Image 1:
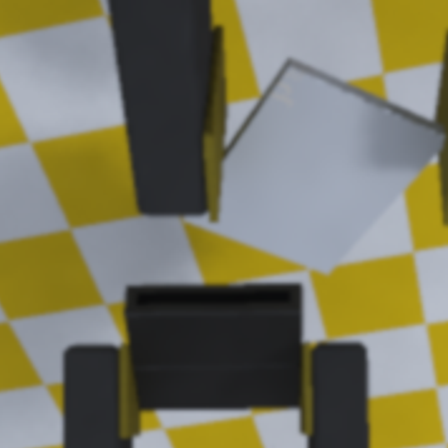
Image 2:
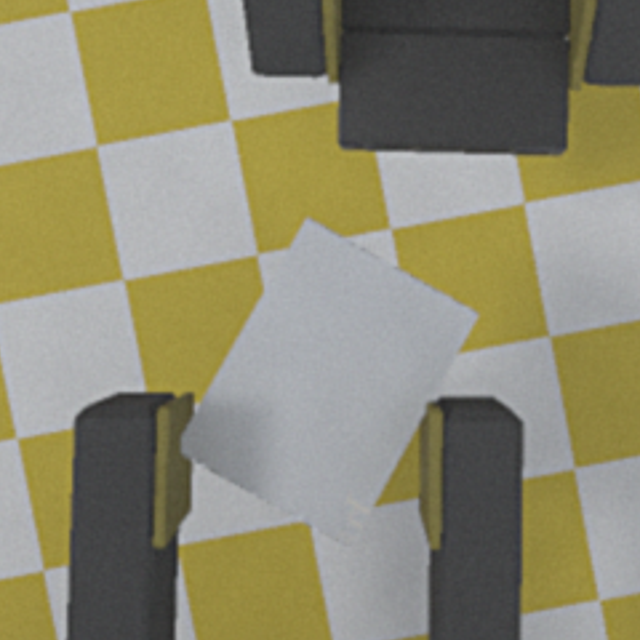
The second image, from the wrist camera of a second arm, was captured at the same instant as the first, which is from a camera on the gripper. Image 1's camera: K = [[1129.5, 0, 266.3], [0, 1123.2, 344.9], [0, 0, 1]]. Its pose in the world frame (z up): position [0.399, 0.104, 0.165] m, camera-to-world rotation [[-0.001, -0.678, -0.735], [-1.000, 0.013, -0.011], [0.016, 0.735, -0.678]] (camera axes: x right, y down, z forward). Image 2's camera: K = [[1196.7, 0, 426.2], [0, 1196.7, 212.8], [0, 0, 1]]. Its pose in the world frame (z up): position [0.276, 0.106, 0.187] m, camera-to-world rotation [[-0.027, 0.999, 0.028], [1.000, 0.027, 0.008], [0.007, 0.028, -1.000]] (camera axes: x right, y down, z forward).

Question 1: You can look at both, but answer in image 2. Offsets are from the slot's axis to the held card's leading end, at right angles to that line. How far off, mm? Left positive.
7 mm

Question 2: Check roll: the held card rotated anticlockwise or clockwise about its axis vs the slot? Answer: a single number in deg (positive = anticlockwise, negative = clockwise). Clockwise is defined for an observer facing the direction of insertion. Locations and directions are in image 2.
-3
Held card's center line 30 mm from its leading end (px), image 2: [270, 483]
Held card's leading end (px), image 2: [393, 265]
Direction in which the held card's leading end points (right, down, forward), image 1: [-0.47, 0.51, 0.72]
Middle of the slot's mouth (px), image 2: [451, 150]
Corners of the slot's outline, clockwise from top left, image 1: [137, 292], [290, 290], [291, 302], [136, 304]

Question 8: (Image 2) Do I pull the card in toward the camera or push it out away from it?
Push it out away from the camera, 2 mm.
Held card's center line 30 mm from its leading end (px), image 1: [364, 108]
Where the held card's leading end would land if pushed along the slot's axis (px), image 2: [396, 147]

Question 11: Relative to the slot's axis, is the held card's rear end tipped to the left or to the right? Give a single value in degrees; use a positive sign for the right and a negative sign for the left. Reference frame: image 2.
-28
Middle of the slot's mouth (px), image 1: [213, 297]
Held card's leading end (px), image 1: [256, 243]
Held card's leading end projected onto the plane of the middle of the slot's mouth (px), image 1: [257, 305]

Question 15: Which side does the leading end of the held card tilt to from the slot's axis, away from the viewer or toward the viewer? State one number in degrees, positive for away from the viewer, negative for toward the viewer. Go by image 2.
2
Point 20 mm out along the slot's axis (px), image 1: [208, 209]

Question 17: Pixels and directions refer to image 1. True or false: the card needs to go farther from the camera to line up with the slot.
True
